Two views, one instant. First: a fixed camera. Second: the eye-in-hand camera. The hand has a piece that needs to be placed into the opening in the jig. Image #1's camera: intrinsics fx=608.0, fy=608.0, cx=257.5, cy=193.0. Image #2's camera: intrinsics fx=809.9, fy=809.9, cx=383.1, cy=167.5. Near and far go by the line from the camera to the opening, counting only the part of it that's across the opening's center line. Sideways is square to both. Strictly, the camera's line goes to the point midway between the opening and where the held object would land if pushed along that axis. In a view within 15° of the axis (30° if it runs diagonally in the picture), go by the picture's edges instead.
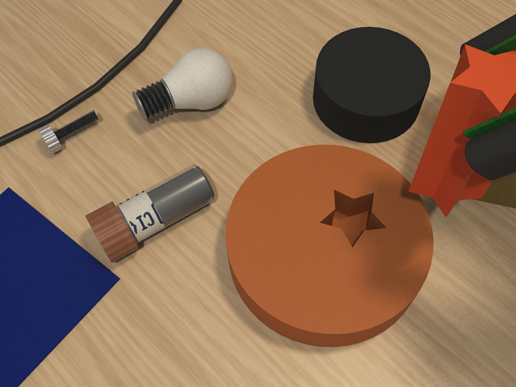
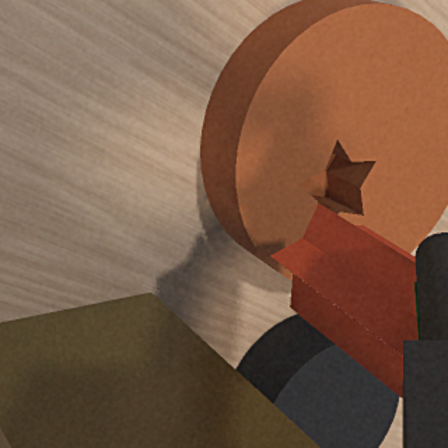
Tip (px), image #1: (444, 184)
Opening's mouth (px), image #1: (353, 215)
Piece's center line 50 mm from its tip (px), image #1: (492, 82)
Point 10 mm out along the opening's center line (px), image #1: (356, 203)
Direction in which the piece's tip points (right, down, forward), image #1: [0.01, 0.52, 0.86]
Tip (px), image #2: (318, 255)
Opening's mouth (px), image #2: (339, 186)
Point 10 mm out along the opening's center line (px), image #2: (363, 198)
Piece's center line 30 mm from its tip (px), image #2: (410, 320)
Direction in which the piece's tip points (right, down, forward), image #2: [-0.63, -0.32, 0.71]
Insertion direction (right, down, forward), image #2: [-0.63, -0.28, 0.73]
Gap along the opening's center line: 29 mm
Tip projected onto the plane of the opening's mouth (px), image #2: (249, 213)
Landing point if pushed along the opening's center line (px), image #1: (424, 222)
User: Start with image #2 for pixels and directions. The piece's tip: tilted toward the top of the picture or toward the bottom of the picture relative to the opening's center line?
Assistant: Up
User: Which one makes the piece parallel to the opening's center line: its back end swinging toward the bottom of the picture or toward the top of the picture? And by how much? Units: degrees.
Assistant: Up, 2 deg
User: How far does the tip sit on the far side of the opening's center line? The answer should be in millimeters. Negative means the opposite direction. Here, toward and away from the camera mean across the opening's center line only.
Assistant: -21
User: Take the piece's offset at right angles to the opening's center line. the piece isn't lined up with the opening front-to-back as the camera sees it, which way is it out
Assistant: forward, toward the camera
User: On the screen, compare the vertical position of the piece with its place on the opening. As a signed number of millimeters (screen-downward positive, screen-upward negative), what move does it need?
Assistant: -16 mm
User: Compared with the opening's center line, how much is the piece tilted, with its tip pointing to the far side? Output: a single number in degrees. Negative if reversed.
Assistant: -2
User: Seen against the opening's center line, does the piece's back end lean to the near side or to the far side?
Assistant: Far side
